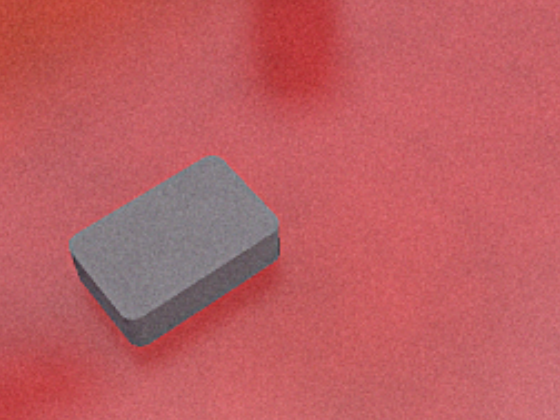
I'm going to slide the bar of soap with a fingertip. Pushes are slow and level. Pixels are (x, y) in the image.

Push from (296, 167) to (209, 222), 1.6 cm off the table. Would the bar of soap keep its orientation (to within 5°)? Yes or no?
Yes
